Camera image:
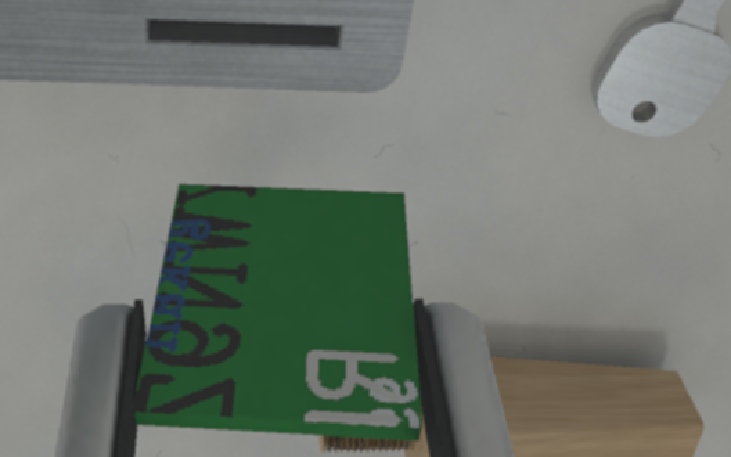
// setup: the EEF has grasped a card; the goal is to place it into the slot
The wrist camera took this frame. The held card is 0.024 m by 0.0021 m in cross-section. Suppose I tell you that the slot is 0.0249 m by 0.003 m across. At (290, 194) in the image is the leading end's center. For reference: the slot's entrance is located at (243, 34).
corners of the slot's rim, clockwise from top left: (147, 20), (341, 27), (338, 48), (147, 41)
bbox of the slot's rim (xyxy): [147, 20, 341, 48]
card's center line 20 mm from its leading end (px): (282, 325)
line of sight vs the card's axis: 37°
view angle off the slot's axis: 30°
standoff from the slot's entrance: 31.5 mm
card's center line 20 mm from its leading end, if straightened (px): (298, 330)
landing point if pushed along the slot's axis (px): (281, 42)
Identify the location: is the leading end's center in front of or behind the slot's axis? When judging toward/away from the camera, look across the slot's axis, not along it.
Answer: behind
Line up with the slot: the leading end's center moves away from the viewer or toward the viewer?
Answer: toward
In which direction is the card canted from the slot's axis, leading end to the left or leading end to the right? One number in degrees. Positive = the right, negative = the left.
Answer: 4
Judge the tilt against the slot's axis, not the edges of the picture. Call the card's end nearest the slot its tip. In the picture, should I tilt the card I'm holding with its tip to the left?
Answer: Yes
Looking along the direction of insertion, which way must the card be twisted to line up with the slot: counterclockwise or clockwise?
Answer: clockwise
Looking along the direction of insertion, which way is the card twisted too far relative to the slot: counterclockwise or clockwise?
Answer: counterclockwise
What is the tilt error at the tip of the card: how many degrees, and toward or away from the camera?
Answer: 2° away from the camera
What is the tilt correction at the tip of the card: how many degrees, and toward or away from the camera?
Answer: 2° toward the camera
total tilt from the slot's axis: 5°
